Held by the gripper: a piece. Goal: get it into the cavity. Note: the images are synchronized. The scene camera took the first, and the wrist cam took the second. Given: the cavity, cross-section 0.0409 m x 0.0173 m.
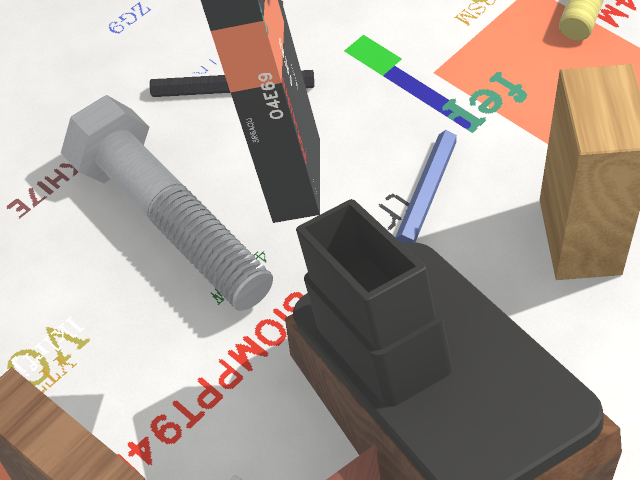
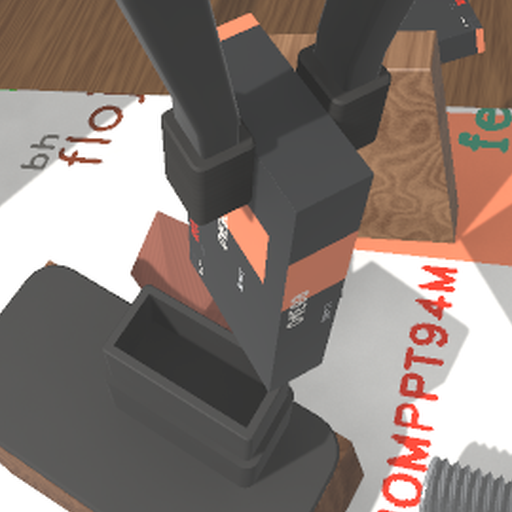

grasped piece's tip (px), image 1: (297, 179)
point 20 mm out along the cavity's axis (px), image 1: (346, 197)
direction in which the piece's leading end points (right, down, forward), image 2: [0.04, 0.56, 0.83]
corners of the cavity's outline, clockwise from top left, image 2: (149, 293), (280, 370), (246, 428), (113, 345)
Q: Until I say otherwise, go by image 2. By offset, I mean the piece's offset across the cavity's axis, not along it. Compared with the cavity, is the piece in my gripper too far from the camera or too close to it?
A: It's too far from the camera.
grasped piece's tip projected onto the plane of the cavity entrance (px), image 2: (250, 347)
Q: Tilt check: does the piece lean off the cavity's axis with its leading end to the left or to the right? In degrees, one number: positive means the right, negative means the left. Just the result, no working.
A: -1
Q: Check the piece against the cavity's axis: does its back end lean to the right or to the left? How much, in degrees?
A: right, 1°
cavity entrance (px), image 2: (195, 358)
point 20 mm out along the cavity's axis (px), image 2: (193, 330)
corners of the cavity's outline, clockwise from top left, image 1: (304, 227), (349, 204), (416, 266), (368, 292)
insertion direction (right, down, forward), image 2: [0.05, 0.54, 0.84]
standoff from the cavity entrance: 2.6 cm
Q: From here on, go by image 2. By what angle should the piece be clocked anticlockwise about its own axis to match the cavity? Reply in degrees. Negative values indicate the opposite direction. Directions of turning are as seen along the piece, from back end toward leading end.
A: +29
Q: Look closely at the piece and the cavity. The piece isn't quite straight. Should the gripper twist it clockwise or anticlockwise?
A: anticlockwise
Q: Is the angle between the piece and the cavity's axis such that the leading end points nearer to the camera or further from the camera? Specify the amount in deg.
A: nearer, 1°
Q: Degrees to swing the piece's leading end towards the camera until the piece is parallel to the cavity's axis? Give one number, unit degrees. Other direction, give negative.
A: -1
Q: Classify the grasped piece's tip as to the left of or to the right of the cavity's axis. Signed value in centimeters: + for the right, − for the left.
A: +1.4
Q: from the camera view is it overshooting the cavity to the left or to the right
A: to the right
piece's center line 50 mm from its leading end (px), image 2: (262, 209)
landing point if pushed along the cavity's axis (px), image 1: (314, 243)
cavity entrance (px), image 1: (358, 246)
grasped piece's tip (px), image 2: (253, 310)
